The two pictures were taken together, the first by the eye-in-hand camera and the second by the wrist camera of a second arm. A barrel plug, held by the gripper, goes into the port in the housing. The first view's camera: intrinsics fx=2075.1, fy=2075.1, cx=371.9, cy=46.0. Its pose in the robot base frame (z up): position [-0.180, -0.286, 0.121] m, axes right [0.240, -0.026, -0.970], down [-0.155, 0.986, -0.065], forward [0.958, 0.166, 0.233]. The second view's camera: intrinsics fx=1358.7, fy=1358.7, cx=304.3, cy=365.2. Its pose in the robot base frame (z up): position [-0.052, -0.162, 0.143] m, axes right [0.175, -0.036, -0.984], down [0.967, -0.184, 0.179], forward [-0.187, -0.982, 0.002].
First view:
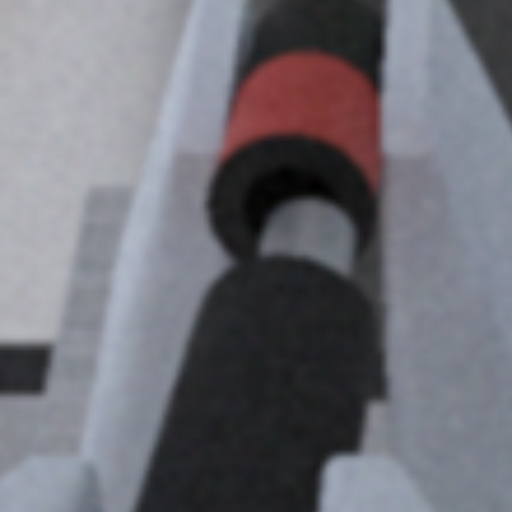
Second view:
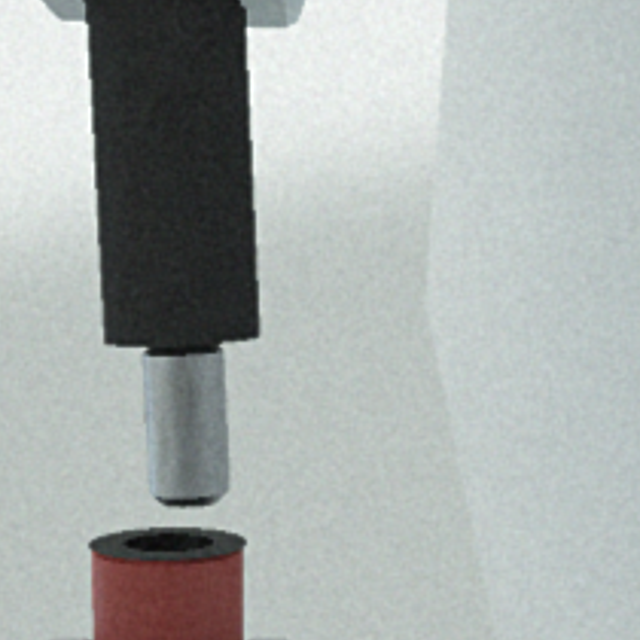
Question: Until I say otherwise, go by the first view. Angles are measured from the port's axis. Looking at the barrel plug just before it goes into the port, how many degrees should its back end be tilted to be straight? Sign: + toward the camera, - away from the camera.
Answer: +2°

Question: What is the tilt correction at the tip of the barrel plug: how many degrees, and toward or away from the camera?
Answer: 2° away from the camera

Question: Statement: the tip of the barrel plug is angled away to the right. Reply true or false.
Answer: true
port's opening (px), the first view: (291, 209)
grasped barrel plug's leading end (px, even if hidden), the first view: (312, 232)
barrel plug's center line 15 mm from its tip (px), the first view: (277, 374)
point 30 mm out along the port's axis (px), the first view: (231, 505)
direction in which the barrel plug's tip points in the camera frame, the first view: [0.10, -0.44, 0.89]
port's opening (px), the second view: (168, 543)
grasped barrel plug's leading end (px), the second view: (190, 502)
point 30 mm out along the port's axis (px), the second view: (164, 94)
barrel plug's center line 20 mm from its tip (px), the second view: (175, 204)
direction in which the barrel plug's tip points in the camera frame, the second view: [0.04, 0.99, 0.10]
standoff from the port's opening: 2.8 mm
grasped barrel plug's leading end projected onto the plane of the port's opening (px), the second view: (190, 543)
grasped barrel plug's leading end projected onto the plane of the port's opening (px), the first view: (316, 209)
